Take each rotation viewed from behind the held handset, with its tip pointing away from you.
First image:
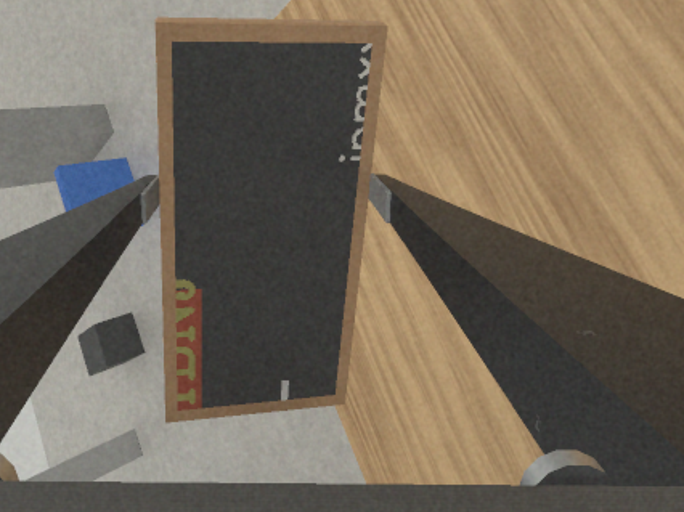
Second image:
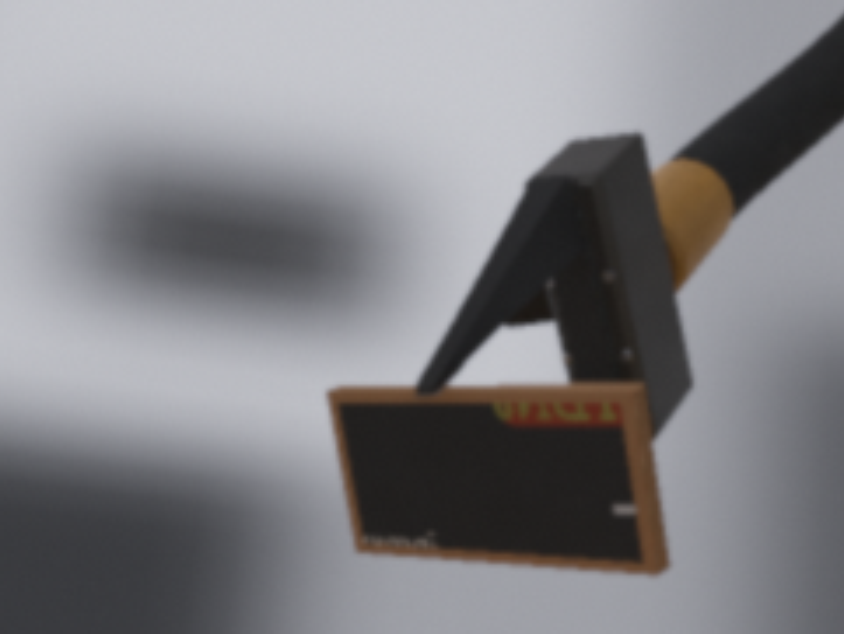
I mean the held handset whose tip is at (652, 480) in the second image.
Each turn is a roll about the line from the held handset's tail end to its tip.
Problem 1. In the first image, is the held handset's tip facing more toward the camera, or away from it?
away

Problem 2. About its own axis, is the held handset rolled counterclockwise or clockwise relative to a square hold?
counterclockwise

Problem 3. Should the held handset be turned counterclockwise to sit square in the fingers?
no
